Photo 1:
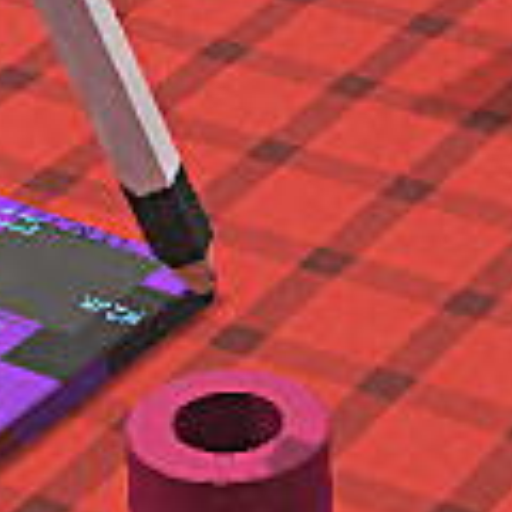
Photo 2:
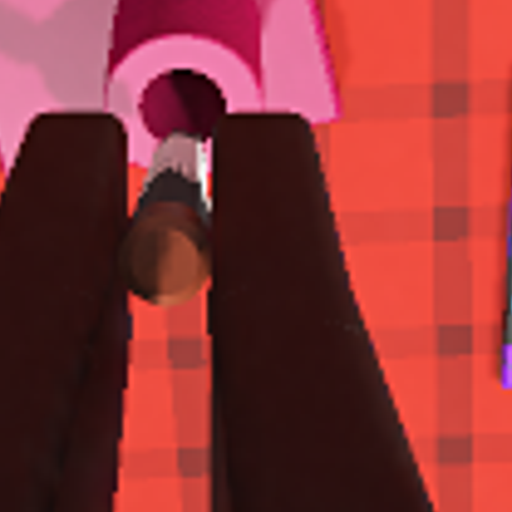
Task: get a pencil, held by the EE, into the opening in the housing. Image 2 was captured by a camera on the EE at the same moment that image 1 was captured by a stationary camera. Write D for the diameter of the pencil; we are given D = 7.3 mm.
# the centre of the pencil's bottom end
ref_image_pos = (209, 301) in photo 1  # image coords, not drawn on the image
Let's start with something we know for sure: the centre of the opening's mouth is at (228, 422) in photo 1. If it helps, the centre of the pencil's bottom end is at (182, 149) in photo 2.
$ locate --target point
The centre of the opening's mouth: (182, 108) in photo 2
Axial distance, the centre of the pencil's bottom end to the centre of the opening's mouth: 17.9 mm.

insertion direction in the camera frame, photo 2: [0.00, -0.49, 0.87]
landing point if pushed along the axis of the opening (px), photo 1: (214, 430)
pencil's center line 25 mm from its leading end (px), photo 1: (146, 164)
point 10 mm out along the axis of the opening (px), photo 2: (181, 138)

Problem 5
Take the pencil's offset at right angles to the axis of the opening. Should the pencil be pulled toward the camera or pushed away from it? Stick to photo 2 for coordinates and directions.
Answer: pushed

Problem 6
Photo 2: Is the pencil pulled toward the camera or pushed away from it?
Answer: pulled
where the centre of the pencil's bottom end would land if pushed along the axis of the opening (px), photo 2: (185, 94)

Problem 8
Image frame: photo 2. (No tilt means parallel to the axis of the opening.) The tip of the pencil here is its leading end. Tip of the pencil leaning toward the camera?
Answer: No

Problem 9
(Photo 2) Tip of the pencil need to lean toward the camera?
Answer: Yes
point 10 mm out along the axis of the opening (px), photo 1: (225, 351)
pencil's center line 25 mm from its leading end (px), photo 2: (180, 161)
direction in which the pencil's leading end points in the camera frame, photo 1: [0.16, 0.66, 0.73]
